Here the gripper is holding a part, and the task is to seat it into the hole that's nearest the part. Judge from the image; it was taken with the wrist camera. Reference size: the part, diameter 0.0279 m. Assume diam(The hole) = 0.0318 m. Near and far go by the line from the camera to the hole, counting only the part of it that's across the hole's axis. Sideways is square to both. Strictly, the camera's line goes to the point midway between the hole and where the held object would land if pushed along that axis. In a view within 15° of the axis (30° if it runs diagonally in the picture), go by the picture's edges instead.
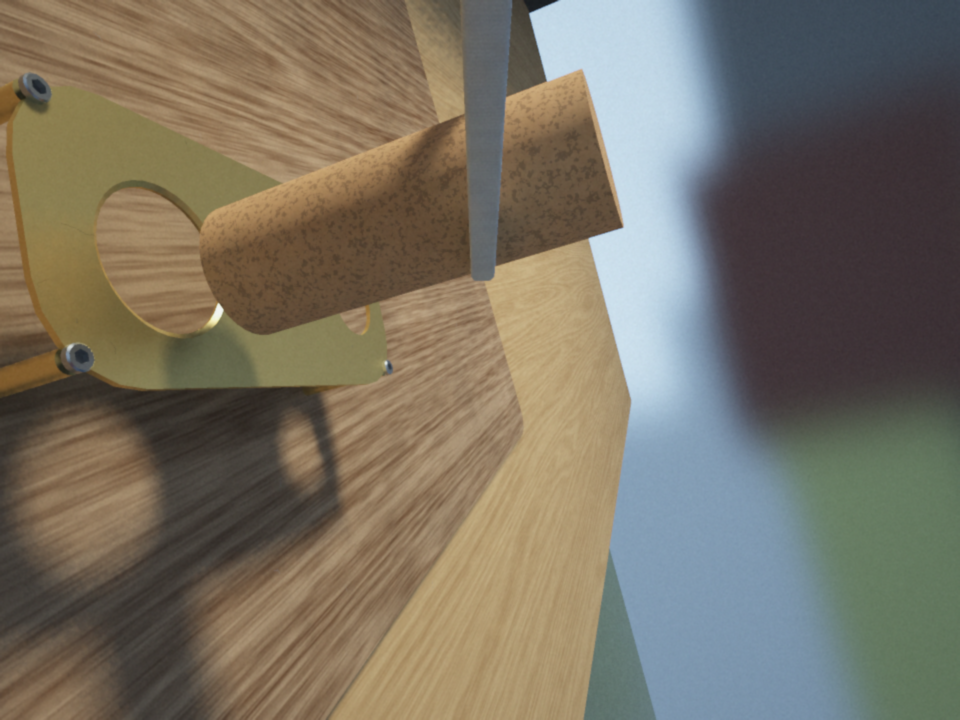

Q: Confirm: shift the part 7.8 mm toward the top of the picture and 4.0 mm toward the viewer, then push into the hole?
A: Yes. It's already straight, so go ahead.
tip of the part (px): [249, 271]
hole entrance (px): [167, 260]
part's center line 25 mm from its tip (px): [350, 237]
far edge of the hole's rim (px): [212, 246]
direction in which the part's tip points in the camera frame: [-0.92, 0.24, 0.30]
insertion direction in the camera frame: [-0.92, 0.24, 0.30]
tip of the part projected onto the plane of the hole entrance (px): [196, 289]
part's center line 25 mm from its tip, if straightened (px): [350, 237]
